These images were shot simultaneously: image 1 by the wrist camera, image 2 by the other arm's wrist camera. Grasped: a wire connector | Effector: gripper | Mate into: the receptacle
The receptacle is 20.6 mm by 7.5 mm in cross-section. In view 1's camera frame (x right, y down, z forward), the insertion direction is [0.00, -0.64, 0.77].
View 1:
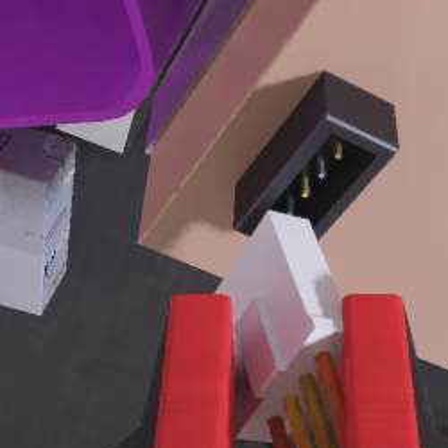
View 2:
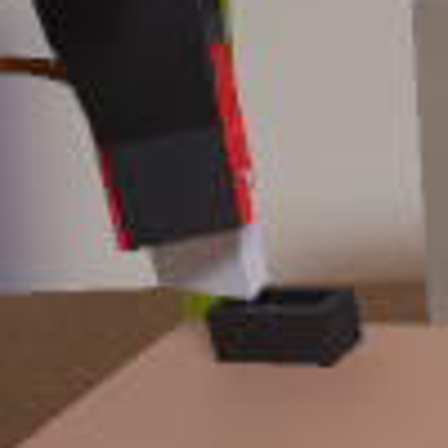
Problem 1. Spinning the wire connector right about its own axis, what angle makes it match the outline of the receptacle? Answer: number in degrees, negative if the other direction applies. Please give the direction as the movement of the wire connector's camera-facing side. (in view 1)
+2
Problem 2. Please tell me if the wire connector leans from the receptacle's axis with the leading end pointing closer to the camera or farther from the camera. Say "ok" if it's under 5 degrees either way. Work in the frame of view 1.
ok
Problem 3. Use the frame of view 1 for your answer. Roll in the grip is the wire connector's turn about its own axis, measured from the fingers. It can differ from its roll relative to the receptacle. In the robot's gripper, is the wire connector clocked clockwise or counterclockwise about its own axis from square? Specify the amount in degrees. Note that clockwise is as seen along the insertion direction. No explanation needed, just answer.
30 degrees clockwise
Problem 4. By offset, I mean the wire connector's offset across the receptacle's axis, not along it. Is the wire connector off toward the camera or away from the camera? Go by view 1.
away from the camera
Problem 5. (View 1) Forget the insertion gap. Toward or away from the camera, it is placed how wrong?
Too far away from the camera
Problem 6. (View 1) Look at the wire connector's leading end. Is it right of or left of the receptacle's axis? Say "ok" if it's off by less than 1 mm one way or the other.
left
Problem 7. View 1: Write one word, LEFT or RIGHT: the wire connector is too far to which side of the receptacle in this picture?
LEFT
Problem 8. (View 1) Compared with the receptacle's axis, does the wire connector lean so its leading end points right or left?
left
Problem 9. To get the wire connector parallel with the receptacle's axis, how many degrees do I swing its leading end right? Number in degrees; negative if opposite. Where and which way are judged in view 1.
+15
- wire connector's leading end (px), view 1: (255, 263)
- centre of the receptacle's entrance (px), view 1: (313, 192)
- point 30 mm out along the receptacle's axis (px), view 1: (318, 367)
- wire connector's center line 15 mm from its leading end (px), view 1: (281, 341)
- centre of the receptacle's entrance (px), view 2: (278, 298)
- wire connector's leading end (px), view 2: (213, 283)
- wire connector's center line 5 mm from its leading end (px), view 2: (207, 261)
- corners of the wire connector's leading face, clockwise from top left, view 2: (176, 267), (268, 279), (251, 301), (159, 287)
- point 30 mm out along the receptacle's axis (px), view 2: (245, 137)
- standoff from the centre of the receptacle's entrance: 2 mm
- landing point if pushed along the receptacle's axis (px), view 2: (216, 295)
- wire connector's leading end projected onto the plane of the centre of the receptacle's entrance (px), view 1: (255, 251)
